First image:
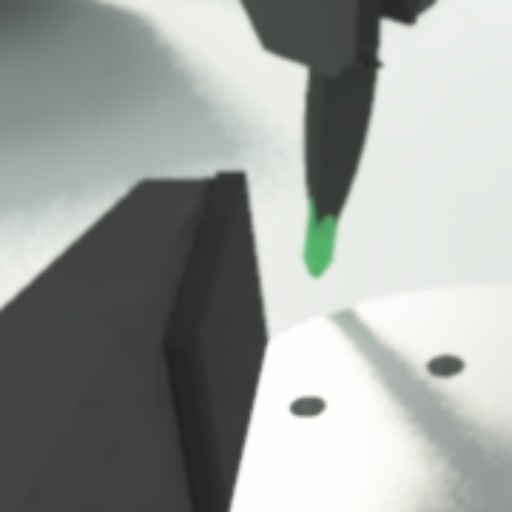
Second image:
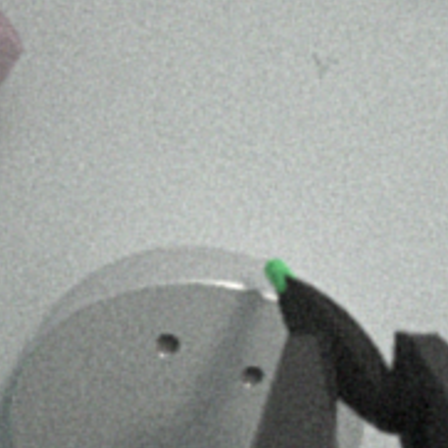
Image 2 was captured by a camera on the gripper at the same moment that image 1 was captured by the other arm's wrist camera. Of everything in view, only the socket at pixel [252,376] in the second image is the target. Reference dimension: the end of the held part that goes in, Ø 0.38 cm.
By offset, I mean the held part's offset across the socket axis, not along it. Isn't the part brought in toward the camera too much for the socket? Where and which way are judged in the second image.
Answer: Yes
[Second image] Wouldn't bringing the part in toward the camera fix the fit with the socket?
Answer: No
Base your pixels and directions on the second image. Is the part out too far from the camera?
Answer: No
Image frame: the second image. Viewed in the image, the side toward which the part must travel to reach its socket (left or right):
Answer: Left
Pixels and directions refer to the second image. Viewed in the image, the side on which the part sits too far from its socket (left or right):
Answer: Right
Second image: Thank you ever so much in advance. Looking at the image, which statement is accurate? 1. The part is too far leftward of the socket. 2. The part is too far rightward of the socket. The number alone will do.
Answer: 2
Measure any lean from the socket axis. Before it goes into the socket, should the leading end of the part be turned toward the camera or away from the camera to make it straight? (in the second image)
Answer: away
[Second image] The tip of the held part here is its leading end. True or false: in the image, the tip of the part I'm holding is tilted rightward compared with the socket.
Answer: False
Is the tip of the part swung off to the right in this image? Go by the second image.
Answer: No.
